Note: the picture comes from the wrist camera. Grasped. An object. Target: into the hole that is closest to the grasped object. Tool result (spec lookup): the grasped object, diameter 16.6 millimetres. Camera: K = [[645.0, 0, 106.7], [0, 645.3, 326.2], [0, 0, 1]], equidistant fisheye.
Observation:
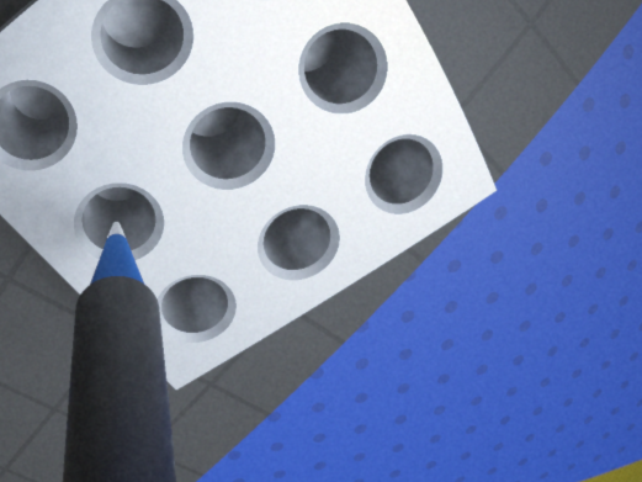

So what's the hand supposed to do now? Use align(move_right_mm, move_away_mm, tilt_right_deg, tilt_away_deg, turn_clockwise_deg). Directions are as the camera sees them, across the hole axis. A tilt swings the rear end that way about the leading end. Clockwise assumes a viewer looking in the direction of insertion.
align(0.7, 0.0, 0, 0, 0)
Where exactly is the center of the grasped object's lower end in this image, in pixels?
(116, 224)
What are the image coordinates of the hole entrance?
(119, 224)
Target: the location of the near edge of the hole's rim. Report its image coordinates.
(118, 190)
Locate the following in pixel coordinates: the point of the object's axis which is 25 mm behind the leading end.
(117, 278)
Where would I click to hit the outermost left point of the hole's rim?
(81, 225)
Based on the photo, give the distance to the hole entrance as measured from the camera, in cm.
16.0 cm
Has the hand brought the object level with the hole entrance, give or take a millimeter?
yes
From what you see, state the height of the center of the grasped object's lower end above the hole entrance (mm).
0.2
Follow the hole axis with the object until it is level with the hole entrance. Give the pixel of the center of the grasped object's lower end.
(116, 224)
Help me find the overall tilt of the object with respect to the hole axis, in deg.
0
